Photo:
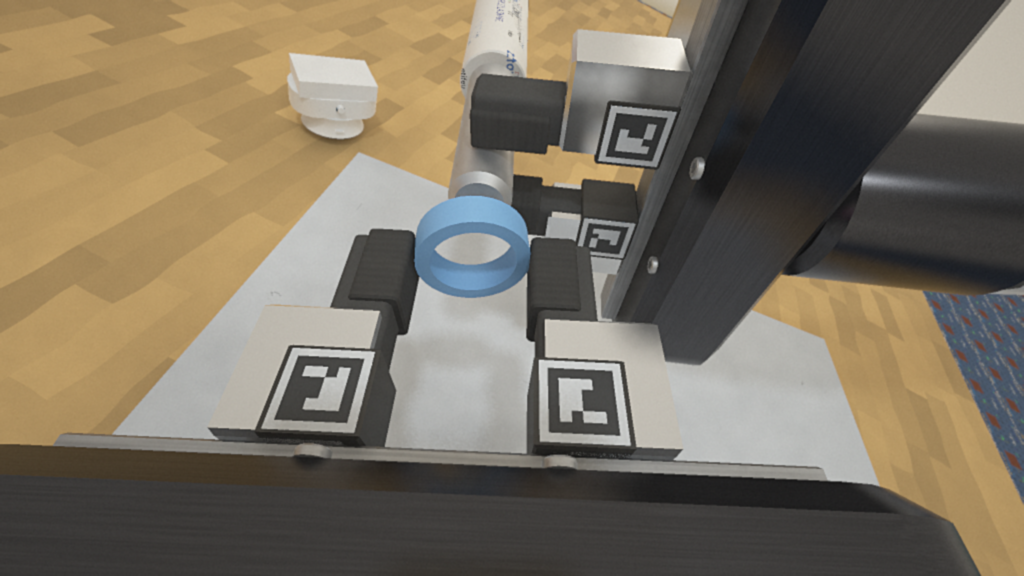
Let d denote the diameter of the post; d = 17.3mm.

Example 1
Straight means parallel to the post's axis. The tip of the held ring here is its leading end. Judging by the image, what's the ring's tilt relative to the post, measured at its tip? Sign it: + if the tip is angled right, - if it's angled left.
-7°
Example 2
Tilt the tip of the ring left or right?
Right
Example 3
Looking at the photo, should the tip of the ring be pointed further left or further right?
It should be pointed further right.
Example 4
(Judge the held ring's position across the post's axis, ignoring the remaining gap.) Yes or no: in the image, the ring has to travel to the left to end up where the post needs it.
No
